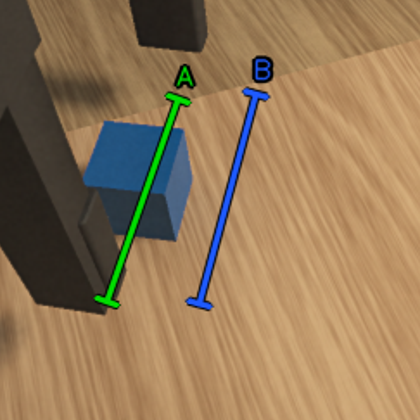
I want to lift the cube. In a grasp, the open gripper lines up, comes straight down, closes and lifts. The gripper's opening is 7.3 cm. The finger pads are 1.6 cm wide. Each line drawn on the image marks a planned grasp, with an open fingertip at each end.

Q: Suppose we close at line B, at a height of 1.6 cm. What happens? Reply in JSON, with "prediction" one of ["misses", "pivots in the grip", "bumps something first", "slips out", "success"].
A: {"prediction": "misses"}
